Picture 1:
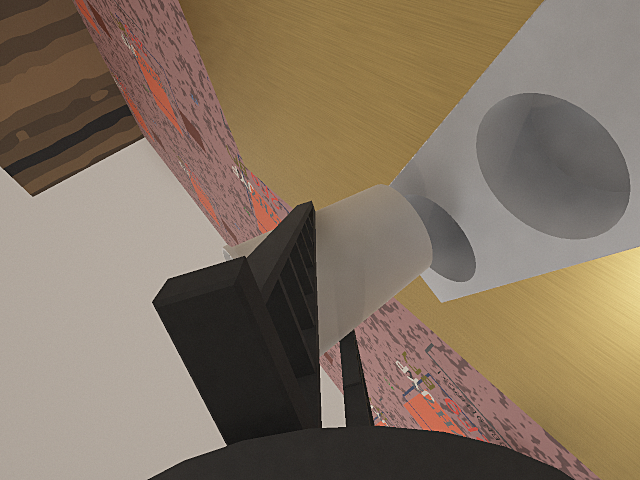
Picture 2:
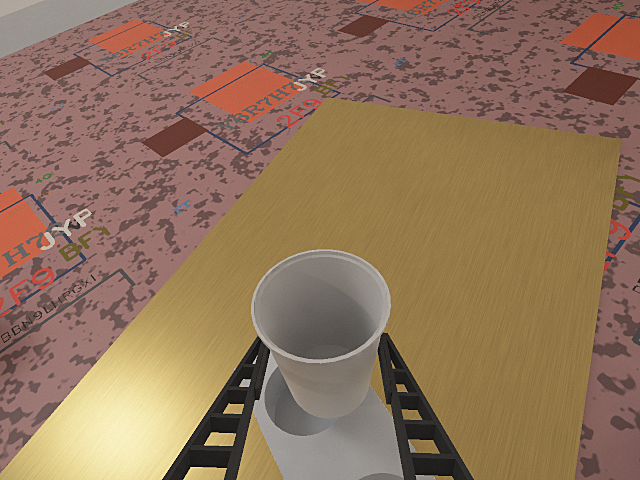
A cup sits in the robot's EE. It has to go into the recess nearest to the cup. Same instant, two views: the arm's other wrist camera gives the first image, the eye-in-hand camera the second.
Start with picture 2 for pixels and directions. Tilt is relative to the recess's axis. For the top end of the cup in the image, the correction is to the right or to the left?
left
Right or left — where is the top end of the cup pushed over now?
It is pushed over to the right.
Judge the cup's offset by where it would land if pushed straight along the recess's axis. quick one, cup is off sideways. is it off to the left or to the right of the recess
to the right
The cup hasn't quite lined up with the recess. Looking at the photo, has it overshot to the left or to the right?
It has overshot to the right.
